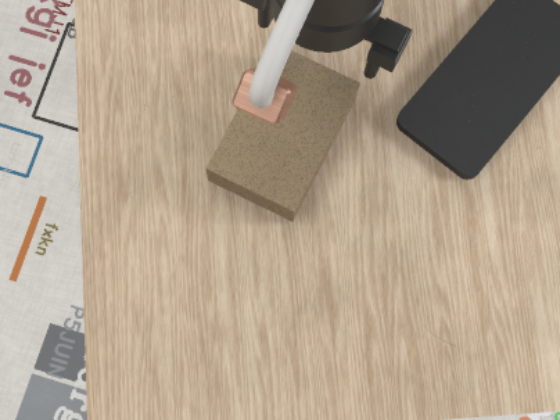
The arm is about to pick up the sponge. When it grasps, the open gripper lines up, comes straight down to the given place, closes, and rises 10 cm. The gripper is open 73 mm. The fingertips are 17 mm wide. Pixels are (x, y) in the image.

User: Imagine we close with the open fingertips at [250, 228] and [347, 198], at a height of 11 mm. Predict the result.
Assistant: A finger catches its edge, and pushes it aside.
